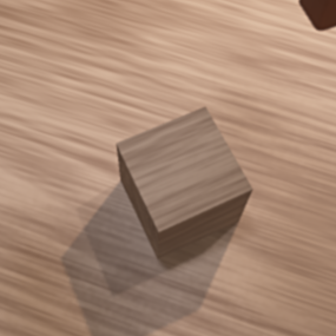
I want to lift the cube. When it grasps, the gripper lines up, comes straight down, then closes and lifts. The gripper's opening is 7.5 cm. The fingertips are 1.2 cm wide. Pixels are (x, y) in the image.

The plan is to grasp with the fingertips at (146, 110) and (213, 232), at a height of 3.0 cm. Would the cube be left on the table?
No.
